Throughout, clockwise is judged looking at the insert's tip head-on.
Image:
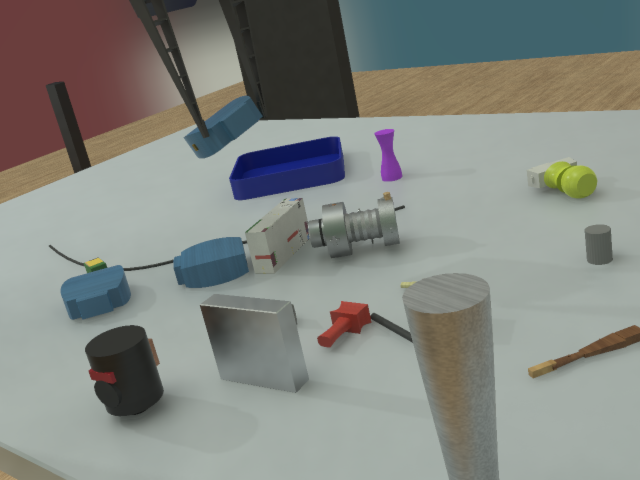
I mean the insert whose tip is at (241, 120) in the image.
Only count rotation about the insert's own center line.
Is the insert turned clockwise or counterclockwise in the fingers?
Counterclockwise

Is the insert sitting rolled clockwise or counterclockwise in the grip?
Counterclockwise

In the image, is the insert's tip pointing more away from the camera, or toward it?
Toward
